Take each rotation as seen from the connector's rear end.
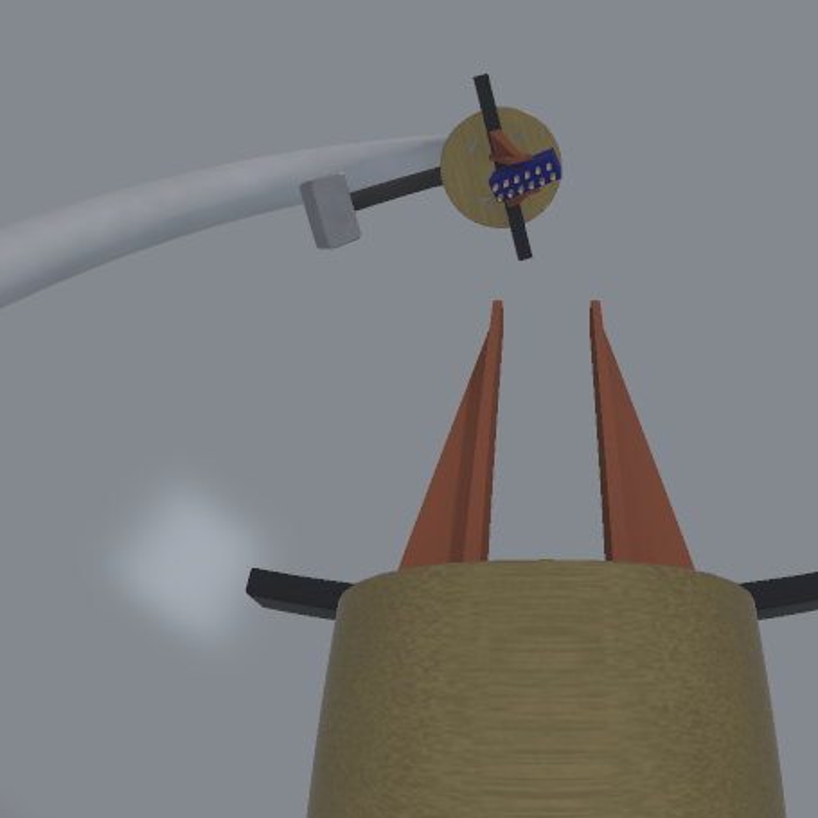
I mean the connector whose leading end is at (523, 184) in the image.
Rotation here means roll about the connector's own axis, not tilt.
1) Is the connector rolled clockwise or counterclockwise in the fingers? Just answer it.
Clockwise
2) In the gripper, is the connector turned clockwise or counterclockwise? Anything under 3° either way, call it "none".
Clockwise
